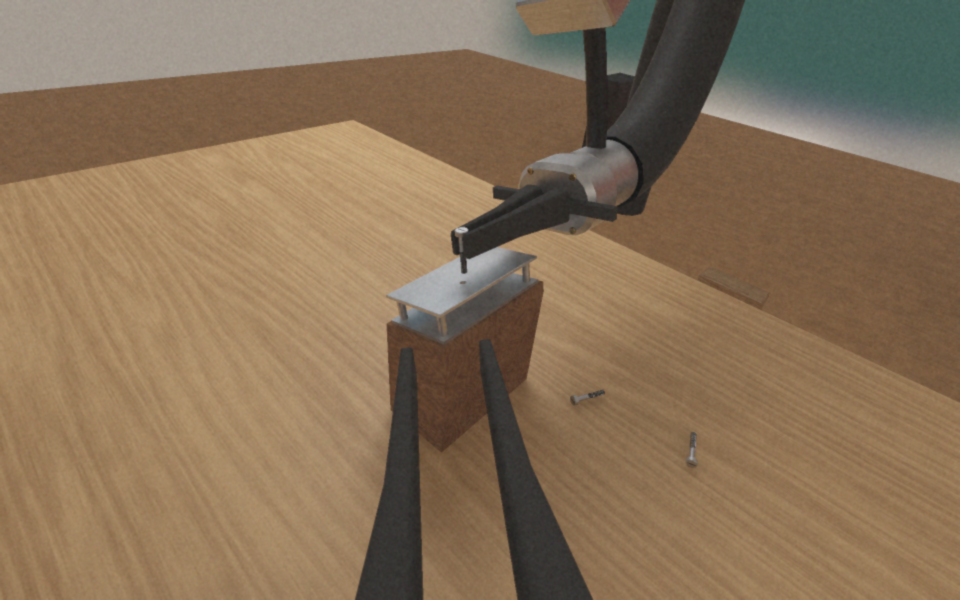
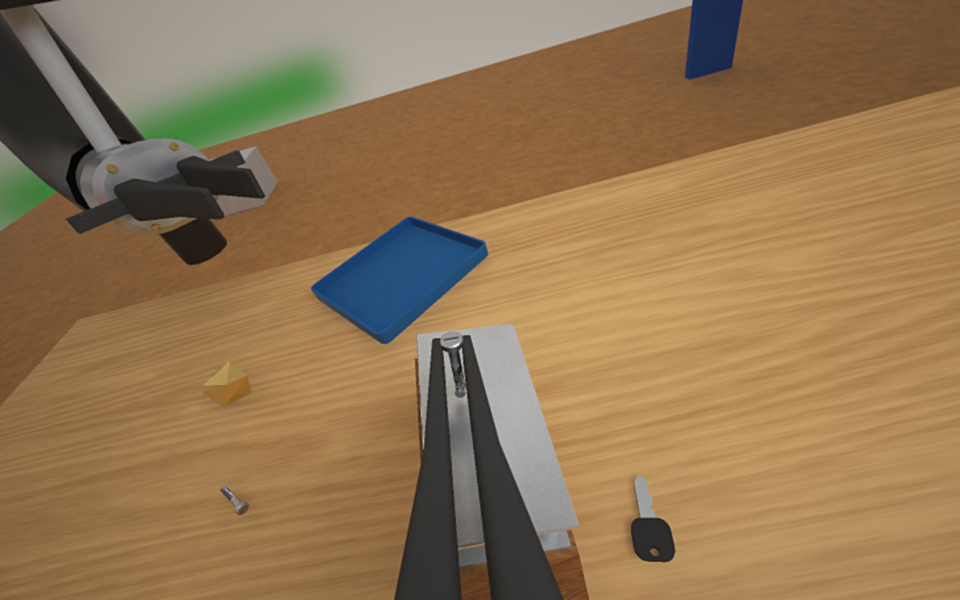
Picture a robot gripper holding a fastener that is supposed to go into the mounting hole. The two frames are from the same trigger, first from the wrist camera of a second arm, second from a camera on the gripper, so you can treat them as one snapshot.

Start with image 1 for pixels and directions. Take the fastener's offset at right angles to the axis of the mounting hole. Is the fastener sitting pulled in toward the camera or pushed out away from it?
Pushed out away from the camera, 1.5 mm.

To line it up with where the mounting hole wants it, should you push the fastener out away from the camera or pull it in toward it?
Pull in

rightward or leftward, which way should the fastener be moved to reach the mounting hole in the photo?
leftward

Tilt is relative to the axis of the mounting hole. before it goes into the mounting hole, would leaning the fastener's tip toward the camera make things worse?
no

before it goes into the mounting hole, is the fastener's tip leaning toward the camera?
no

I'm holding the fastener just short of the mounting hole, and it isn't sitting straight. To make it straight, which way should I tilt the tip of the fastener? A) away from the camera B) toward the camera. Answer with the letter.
B

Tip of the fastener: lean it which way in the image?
Right

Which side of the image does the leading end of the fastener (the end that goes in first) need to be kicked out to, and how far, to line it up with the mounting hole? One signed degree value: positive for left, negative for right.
-3°

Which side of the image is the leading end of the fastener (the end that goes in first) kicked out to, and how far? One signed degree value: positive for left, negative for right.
3°
